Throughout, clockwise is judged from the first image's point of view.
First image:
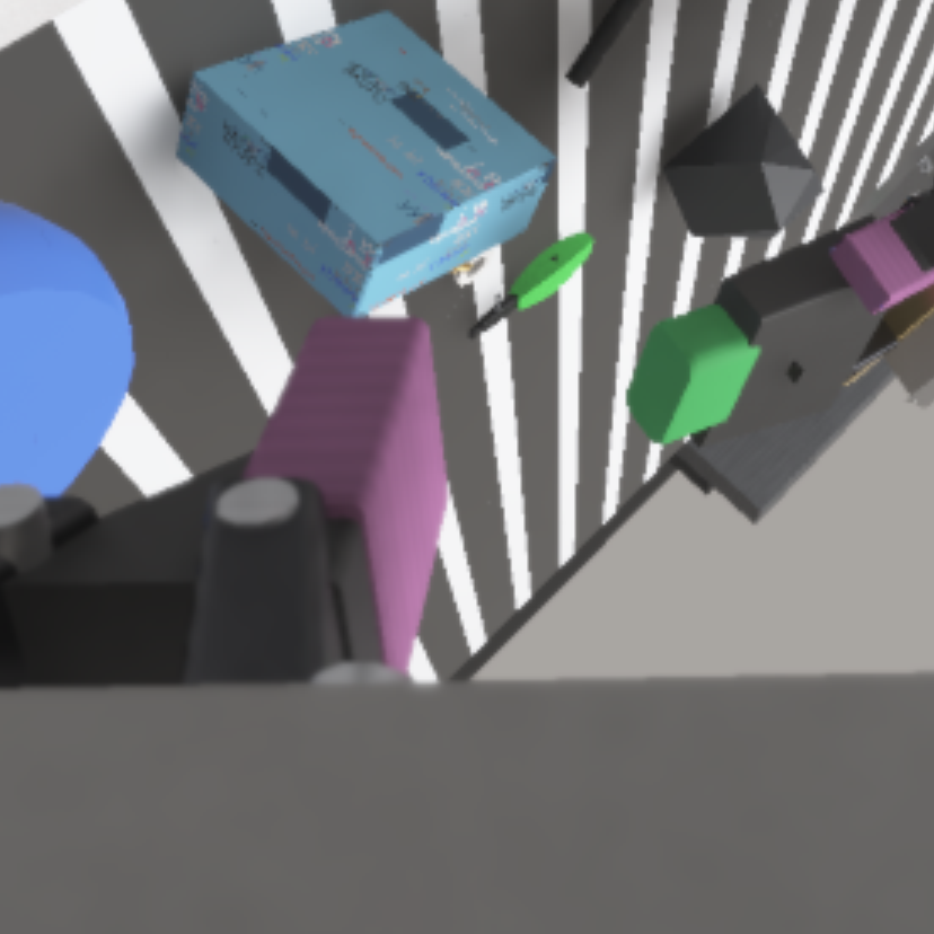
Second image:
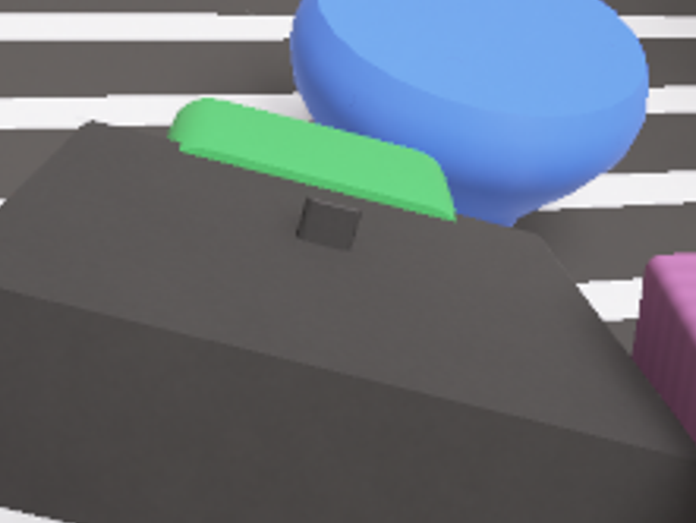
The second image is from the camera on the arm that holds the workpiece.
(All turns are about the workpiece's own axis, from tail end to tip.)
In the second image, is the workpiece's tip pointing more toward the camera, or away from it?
away
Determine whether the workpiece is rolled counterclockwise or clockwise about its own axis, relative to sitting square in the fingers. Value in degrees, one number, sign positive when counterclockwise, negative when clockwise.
15
